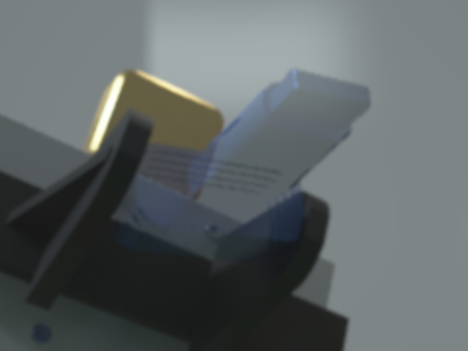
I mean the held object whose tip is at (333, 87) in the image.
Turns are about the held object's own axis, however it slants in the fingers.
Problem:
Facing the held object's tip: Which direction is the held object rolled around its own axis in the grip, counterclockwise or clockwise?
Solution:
counterclockwise
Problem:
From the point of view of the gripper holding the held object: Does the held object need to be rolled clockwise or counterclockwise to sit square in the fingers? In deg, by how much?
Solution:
counterclockwise, 17°
